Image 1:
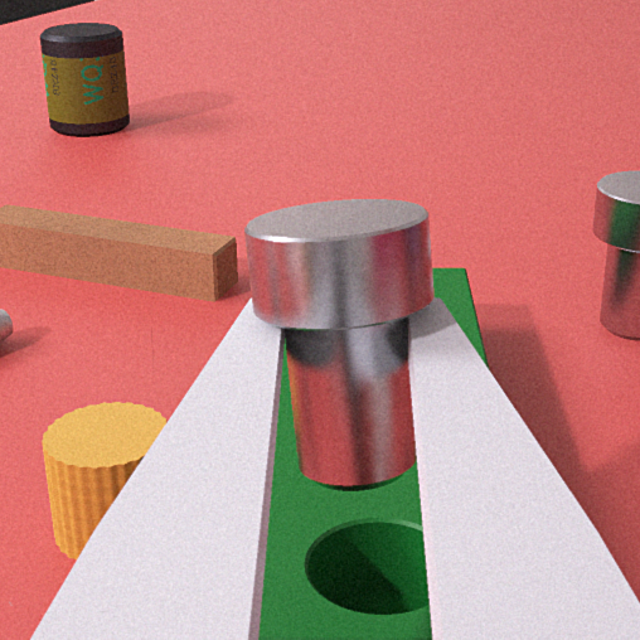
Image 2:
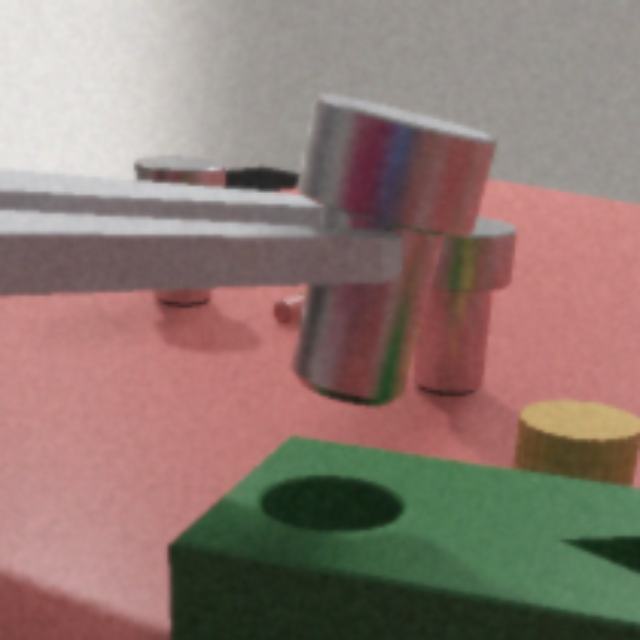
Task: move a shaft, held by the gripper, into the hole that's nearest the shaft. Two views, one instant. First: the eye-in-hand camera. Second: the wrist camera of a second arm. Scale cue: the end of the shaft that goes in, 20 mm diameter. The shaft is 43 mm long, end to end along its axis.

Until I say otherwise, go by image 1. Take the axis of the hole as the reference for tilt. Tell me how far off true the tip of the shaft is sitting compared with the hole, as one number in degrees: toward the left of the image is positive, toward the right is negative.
-5°
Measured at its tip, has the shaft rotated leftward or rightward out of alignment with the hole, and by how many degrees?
Rightward, 5°
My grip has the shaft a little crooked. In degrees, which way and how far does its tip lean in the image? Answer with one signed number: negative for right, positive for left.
-5°
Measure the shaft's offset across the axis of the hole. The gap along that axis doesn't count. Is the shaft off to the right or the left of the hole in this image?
The left
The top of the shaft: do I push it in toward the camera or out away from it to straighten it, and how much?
In toward the camera, 9 degrees
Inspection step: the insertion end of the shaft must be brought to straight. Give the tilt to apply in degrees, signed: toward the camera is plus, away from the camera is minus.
-9°
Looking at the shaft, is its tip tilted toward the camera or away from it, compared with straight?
toward
